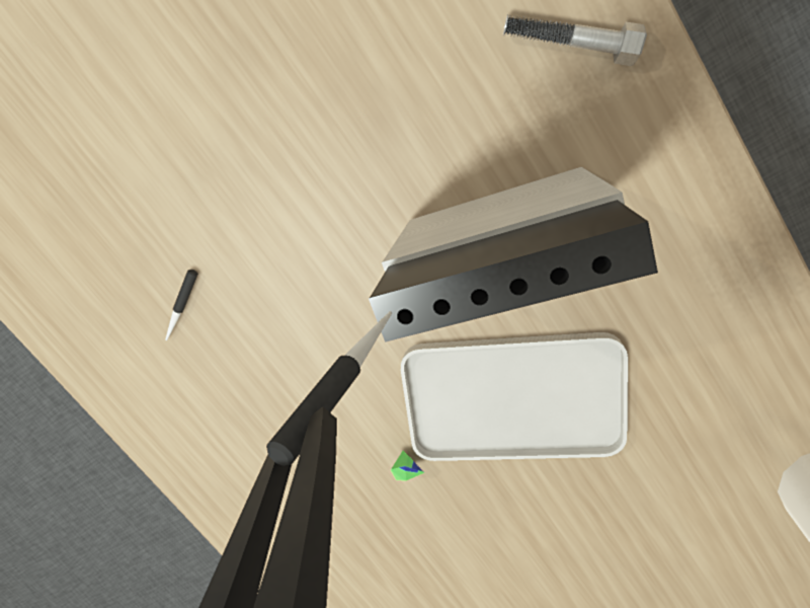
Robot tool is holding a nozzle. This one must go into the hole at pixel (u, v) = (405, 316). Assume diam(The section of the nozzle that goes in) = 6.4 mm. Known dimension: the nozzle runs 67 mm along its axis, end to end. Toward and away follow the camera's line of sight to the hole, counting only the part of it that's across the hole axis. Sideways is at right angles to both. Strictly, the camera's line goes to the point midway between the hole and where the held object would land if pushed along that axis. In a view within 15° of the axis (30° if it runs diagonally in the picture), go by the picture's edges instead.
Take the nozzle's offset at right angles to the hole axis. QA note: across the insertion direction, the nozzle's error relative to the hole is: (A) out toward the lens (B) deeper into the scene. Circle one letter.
A
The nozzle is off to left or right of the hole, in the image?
Left
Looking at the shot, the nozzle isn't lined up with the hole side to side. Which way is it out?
Left
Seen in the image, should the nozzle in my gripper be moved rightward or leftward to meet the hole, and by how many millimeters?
Rightward, 5.7 mm
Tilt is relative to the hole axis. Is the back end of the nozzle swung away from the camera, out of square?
Yes
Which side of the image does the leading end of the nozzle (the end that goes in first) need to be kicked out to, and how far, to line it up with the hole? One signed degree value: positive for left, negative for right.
10°
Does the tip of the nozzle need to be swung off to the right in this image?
No.
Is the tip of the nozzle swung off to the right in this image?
Yes.
